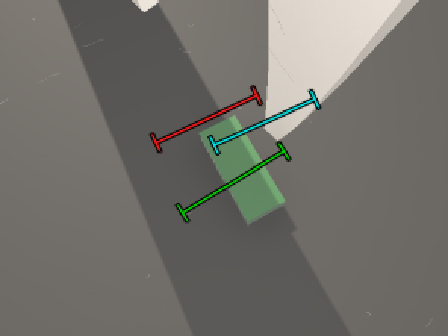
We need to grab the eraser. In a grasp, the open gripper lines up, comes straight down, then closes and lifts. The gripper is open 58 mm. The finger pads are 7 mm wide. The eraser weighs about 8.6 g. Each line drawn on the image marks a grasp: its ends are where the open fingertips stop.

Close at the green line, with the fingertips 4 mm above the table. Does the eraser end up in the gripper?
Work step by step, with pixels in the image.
Open fingertips: (182, 212) and (283, 151)
Way in: clear.
The fingers overlap it by 7 mm from their tips.
Width at the pads: 20 mm
Once gripped, the pads press on it head-on.
Weight: about 8.6 g
Center of mass: (241, 169), 3 mm horizontally from the middle of where it's gripped
The pads can hold that.
Answer: Yes
